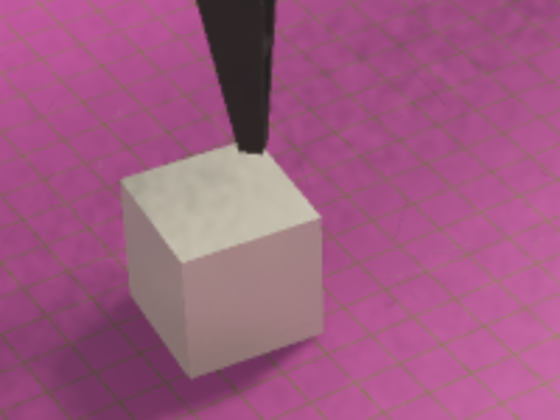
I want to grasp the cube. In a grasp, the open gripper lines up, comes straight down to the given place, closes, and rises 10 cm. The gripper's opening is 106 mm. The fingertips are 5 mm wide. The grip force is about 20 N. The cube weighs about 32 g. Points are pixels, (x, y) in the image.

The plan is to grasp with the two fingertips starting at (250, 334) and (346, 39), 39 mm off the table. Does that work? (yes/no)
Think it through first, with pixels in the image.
Way in: clear.
Between the pads: nothing. They close 6 mm short of it.
Answer: no
